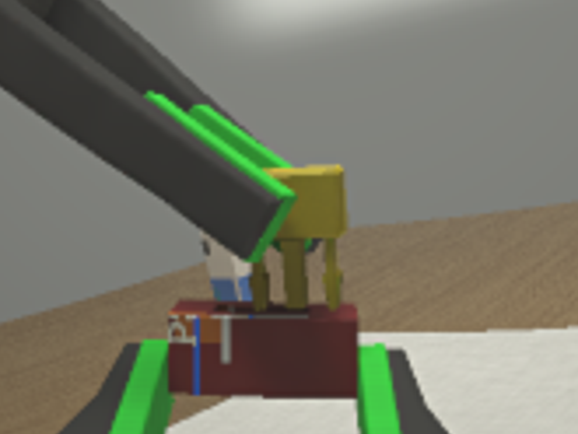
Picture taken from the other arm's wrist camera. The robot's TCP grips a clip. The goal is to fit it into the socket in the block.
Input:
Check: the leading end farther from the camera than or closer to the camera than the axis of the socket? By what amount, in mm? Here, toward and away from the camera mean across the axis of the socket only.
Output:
Can't tell exactly from this view: somewhere between 11.0 mm closer and 5.0 mm farther. I'd look again from closer, or from another side.
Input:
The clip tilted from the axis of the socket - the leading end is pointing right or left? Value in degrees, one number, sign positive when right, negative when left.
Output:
5
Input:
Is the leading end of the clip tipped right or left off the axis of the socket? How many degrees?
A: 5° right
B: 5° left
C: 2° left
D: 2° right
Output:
A
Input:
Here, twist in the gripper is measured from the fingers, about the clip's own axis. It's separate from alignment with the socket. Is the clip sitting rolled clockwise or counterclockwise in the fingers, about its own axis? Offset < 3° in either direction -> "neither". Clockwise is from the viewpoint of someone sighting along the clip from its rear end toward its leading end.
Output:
Counterclockwise
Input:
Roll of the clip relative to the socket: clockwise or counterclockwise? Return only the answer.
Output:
Clockwise
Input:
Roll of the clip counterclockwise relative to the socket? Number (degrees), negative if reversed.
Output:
-9
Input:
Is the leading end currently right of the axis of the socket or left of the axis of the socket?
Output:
Right
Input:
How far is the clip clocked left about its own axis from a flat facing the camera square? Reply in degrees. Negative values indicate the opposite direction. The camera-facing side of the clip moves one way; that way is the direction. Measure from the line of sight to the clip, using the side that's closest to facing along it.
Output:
12
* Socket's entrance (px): (262, 309)
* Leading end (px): (297, 306)
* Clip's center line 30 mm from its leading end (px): (287, 177)
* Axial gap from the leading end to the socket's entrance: 1.2 mm
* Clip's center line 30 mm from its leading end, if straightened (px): (298, 176)
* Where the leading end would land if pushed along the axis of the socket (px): (297, 311)
